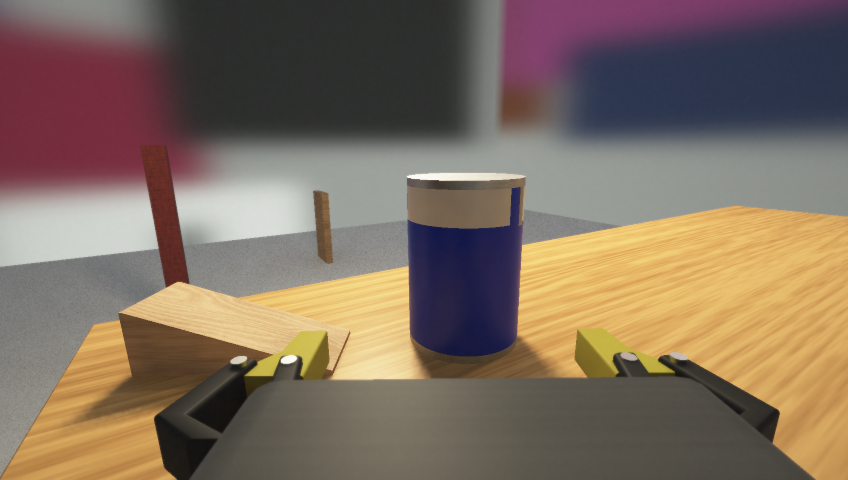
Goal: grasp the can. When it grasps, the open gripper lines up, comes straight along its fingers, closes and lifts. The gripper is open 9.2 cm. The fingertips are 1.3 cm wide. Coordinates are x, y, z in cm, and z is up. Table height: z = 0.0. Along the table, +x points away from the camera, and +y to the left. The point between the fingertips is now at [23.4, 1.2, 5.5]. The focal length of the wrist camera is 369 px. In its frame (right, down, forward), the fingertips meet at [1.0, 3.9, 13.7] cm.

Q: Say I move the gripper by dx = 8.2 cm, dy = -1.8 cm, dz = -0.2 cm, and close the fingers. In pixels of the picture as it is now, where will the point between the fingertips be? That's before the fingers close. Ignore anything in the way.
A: [471, 276]

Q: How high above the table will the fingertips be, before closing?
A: 5.3 cm

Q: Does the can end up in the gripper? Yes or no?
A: No

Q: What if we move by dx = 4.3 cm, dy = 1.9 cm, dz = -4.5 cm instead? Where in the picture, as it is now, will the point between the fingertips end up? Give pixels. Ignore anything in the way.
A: [408, 383]

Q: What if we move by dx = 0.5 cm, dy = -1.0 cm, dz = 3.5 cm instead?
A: [479, 251]

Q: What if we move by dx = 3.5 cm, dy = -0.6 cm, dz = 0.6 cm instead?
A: [458, 296]

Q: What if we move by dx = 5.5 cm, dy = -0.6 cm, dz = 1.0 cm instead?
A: [456, 271]

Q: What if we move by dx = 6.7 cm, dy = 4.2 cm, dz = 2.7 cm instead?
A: [365, 236]

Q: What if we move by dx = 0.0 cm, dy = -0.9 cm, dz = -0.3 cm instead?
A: [475, 352]

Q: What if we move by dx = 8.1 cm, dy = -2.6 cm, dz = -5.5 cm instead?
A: [483, 358]
